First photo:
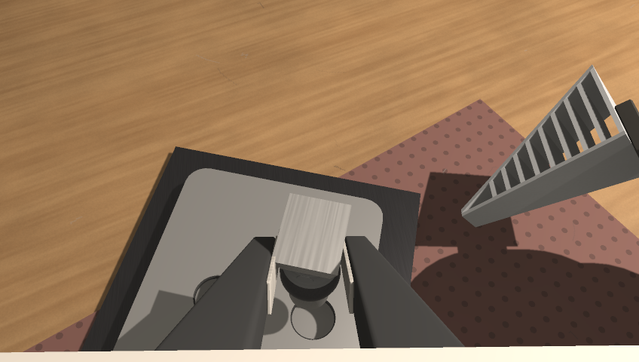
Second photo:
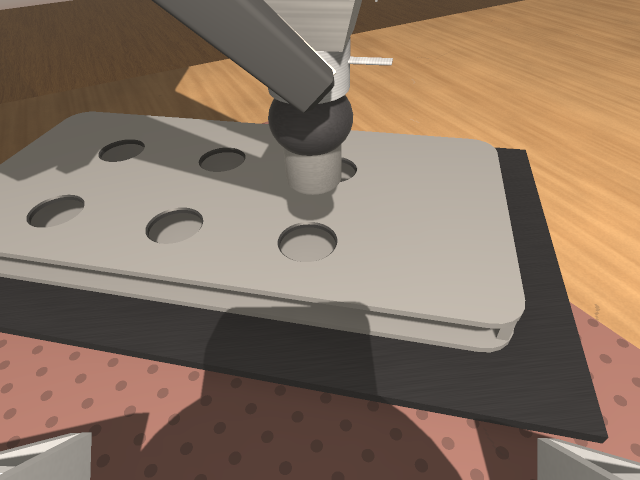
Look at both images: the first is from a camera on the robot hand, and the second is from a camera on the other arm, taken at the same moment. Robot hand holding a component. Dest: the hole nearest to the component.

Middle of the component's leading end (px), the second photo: (314, 179)
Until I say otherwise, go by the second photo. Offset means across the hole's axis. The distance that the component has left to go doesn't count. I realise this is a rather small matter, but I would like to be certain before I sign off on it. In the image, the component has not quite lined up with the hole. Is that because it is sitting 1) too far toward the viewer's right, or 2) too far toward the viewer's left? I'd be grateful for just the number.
1
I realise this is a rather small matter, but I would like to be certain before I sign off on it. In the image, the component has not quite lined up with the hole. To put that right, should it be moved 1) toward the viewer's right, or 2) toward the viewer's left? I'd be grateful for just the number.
2
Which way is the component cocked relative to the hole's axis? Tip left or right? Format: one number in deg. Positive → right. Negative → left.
0
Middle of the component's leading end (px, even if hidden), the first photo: (308, 290)
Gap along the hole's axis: 19.8 mm
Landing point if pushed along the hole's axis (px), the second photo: (316, 235)
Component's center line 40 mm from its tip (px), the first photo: (312, 239)
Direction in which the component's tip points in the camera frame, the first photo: [-0.04, 0.55, 0.83]
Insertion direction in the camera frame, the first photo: [-0.04, 0.56, 0.83]
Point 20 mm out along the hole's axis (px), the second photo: (303, 183)
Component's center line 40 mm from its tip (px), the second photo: (304, 11)
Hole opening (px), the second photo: (307, 240)
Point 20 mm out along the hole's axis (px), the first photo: (314, 297)
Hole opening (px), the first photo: (313, 317)
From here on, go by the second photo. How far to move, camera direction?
2.0 mm toward the camera.
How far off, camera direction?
2.0 mm too far from the camera.
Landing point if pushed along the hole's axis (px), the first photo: (307, 310)
